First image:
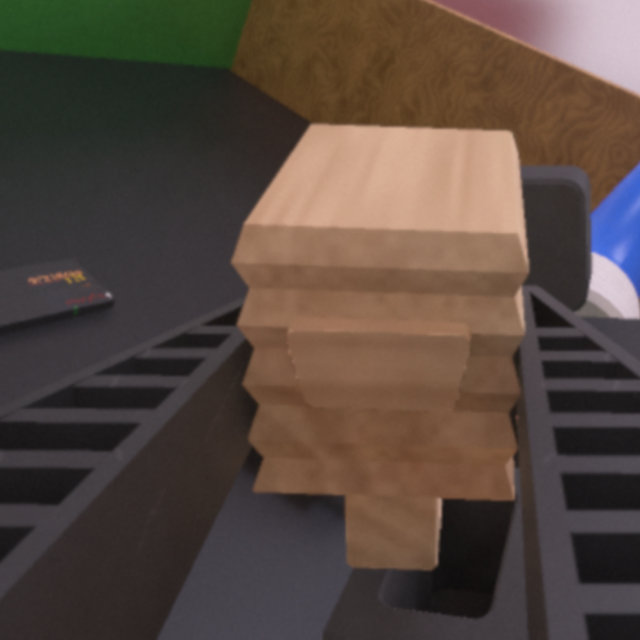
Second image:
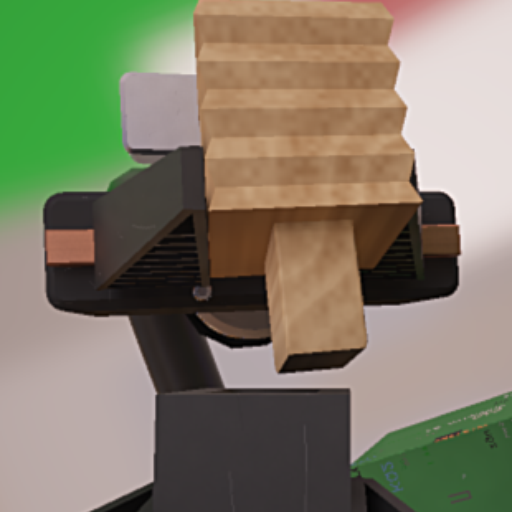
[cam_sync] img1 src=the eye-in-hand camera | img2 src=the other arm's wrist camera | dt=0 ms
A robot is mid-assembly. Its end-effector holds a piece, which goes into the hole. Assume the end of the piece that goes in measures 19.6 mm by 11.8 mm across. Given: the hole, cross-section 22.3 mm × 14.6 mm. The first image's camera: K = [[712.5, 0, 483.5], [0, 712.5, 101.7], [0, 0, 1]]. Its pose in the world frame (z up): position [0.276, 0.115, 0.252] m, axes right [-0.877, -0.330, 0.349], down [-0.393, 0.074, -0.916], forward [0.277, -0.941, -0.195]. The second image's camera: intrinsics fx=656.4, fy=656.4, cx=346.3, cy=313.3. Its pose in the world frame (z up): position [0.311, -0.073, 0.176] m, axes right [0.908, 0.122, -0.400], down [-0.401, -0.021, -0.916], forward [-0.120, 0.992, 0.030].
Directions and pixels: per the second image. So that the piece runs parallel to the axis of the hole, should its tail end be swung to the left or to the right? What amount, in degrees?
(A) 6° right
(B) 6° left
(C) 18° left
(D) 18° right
A

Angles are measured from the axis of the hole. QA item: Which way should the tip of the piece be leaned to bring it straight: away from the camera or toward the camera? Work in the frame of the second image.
The tip should be leaned 8° away from the camera.

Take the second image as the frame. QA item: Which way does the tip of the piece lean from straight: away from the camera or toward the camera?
The tip leans 8° toward the camera.

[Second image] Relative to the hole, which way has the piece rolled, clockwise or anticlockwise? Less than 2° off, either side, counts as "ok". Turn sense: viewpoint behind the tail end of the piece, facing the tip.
Anticlockwise

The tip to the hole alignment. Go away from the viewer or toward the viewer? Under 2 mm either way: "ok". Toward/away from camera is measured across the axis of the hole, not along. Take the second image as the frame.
ok
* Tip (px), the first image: (400, 507)
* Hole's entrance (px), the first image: (453, 541)
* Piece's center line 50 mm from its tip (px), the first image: (398, 194)
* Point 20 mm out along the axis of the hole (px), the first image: (444, 414)
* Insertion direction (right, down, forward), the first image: [0.06, 0.98, 0.17]
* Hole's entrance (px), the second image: (268, 390)
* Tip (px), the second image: (318, 362)
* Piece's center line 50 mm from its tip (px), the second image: (286, 74)
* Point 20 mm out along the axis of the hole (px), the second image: (269, 262)
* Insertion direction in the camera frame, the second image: [0.00, 1.00, -0.09]
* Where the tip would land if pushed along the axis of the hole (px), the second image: (318, 390)
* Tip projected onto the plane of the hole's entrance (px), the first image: (402, 534)

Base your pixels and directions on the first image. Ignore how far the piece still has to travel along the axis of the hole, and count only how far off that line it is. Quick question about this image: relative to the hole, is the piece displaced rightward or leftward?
It's displaced leftward.

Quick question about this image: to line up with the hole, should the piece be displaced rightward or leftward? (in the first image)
It should be displaced rightward.
